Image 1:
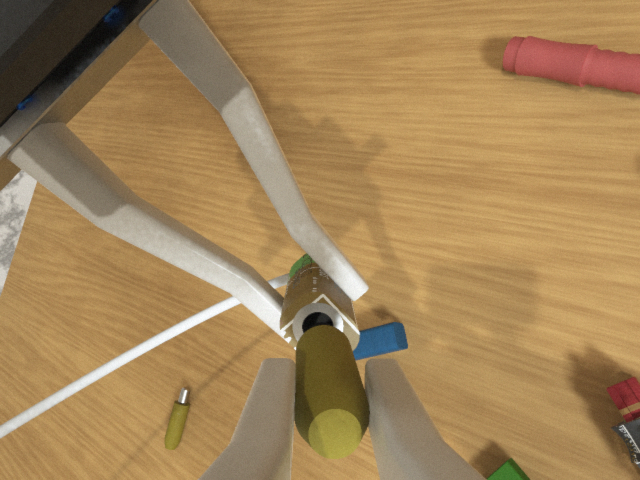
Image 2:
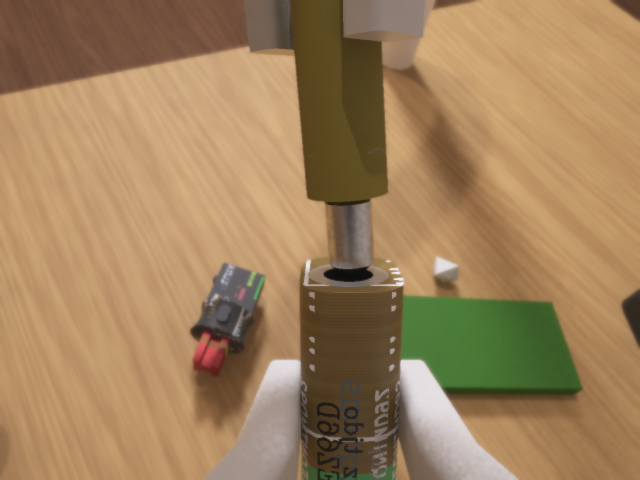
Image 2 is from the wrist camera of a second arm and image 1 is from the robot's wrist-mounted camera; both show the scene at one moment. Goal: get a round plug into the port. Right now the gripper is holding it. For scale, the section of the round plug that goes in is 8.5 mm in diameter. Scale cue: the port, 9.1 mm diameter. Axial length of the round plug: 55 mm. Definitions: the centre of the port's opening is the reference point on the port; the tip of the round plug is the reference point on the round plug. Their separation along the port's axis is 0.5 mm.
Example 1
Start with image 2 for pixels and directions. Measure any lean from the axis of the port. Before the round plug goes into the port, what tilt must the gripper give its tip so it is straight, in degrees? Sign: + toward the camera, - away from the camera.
+2°
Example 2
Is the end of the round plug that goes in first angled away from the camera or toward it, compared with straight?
away
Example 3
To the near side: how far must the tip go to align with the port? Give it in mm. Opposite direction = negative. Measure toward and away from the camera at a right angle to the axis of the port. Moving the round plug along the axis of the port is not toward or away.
+2.4
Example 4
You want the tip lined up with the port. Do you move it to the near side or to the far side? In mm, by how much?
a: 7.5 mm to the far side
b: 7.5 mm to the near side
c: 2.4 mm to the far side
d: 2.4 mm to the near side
d
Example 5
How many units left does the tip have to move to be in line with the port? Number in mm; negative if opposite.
+0.7
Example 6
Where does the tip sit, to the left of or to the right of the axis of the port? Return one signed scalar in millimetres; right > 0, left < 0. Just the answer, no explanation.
+0.7
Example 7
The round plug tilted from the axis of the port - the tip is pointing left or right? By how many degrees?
4° right
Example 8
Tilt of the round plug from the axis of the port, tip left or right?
right
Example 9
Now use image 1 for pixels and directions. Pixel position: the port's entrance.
[317, 326]
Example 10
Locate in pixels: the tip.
[321, 335]
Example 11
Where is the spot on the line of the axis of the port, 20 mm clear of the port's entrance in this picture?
[318, 356]
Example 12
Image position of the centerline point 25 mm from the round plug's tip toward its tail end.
[325, 368]
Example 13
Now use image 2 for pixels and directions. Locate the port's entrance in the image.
[348, 274]
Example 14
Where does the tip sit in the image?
[352, 267]
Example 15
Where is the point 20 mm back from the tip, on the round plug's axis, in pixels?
[345, 160]
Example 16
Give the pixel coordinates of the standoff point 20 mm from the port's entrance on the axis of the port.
[349, 163]
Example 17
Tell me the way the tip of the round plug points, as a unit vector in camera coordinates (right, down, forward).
[0.08, 0.96, 0.26]
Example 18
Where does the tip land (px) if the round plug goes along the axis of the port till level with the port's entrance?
[352, 270]
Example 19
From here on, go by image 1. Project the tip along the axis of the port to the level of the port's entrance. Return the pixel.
[321, 334]
